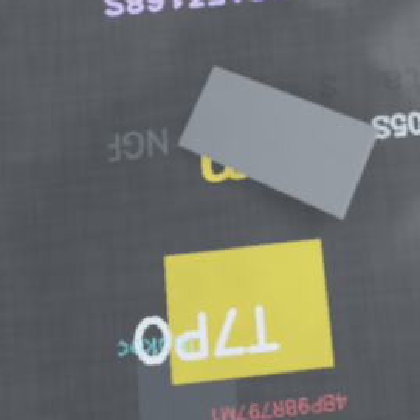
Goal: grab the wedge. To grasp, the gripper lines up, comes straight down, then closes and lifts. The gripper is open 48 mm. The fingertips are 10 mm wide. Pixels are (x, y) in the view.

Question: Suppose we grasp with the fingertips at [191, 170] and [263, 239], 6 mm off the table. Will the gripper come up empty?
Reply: Yes.
